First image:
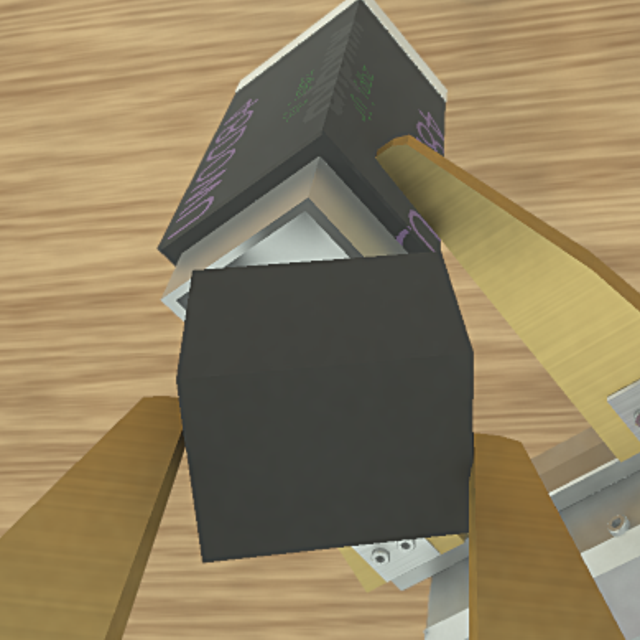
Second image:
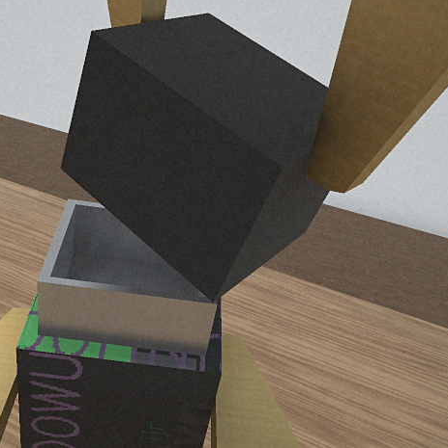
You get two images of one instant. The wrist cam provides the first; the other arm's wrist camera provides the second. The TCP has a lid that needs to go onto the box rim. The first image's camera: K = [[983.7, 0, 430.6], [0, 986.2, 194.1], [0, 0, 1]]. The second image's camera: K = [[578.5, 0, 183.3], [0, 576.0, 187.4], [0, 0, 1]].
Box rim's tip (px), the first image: [285, 303]
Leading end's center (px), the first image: [324, 344]
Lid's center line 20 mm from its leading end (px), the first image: [330, 416]
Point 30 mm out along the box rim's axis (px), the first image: [256, 410]
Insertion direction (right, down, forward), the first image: [0.03, -0.49, 0.87]
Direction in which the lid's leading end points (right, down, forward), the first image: [-0.14, -0.42, 0.90]
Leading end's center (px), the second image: [186, 202]
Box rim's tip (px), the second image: [136, 246]
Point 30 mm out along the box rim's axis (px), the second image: [148, 131]
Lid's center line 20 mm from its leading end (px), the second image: [218, 123]
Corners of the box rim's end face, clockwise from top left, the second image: [67, 198], [217, 218], [217, 304], [37, 281]
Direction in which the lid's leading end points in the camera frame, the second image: [-0.30, 0.76, 0.58]
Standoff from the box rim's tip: 16.4 mm
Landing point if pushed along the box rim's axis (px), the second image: [176, 261]
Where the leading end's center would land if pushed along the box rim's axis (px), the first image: [334, 290]
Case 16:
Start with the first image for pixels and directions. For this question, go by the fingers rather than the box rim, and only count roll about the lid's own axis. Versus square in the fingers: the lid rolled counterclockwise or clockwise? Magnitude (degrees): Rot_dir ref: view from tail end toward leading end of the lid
8° counterclockwise
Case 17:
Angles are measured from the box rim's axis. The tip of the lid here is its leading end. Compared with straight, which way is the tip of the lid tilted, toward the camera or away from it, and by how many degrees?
Away from the camera, 6°
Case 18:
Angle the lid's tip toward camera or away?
toward
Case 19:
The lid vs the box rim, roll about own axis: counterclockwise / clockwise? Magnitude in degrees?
37° clockwise
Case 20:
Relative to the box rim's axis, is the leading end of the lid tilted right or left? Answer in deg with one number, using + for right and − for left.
-9
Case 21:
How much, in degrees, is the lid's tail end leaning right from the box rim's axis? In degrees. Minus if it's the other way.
+9
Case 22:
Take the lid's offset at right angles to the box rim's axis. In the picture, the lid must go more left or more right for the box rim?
More left
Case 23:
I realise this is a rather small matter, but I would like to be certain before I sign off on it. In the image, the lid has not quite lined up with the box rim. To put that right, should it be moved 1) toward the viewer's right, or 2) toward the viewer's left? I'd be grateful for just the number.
2
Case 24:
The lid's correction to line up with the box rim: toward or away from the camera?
Away
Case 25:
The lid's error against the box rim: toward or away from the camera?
Toward
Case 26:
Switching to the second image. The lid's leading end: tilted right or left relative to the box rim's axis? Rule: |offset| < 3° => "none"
Left
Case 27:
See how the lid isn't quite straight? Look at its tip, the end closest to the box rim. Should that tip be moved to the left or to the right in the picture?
Right
